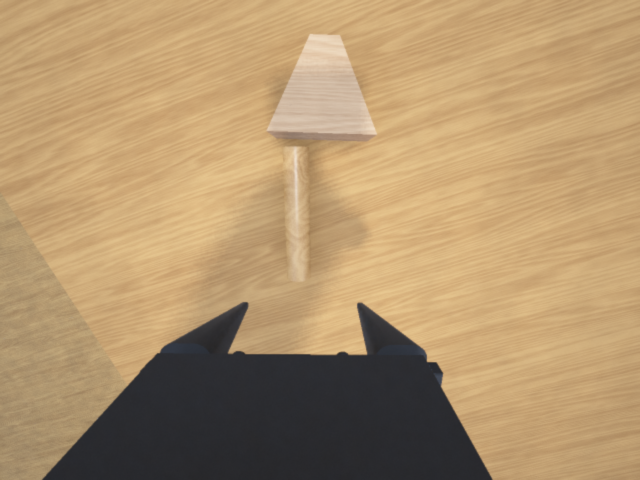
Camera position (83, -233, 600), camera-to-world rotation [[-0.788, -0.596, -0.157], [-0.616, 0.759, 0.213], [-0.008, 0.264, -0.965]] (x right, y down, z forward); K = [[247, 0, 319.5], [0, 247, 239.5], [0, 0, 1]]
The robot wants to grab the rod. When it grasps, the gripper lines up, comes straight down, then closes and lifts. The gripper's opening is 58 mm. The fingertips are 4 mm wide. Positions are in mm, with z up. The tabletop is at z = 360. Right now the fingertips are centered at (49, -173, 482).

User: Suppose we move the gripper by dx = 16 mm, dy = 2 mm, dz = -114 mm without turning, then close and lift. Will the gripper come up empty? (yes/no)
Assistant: no

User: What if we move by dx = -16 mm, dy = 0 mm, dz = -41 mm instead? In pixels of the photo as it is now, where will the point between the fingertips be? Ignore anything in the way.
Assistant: (325, 287)

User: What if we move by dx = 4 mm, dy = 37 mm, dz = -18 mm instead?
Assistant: (265, 327)

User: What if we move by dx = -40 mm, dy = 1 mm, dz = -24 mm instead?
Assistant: (352, 320)

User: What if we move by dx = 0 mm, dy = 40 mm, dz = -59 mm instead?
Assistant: (278, 302)
